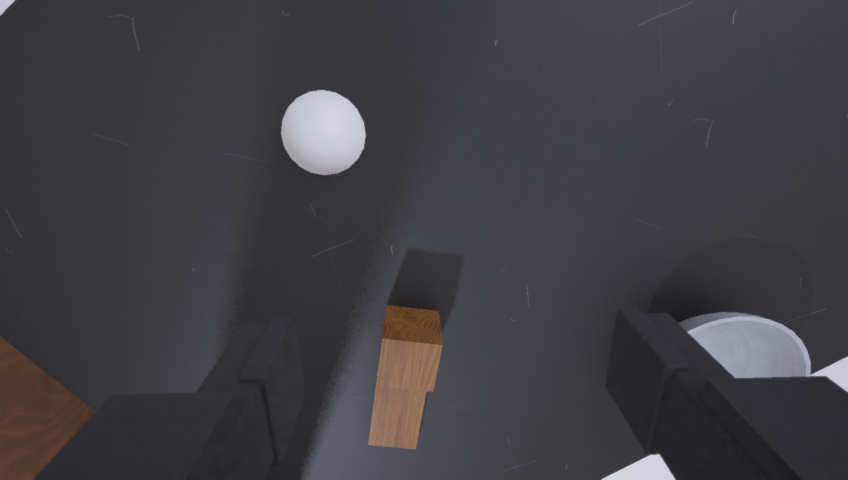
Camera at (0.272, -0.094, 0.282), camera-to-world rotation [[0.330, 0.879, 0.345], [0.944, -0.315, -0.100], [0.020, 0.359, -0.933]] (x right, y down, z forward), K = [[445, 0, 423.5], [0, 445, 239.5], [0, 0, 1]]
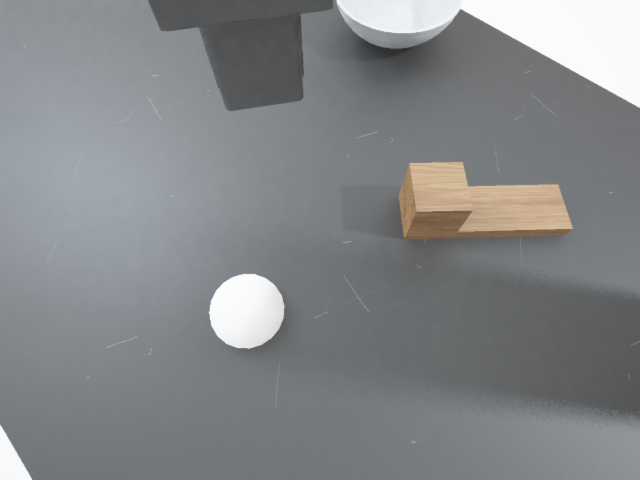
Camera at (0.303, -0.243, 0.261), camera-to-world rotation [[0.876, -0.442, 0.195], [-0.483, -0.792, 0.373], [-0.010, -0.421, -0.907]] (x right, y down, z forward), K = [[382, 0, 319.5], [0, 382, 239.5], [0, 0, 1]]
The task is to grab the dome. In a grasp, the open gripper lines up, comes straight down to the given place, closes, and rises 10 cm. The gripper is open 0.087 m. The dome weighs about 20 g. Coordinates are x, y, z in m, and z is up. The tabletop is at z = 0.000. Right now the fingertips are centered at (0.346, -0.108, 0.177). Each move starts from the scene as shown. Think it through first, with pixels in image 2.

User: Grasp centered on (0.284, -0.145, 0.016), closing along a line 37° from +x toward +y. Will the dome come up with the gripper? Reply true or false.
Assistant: Open fingertips: (192, 351) and (258, 237)
Their height above the table: 0.016 m
Way in: clear.
The fingers overlap it by 0.010 m from their tips.
They meet a corner or a slope.
That's too steep for friction to hold.
Answer: false

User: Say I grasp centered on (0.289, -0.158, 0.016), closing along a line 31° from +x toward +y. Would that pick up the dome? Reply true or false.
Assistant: Open fingertips: (202, 364) and (278, 251)
Their height above the table: 0.016 m
Way in: clear.
The fingers overlap it by 0.009 m from their tips.
They meet a corner or a slope.
That's too steep for friction to hold.
Answer: false
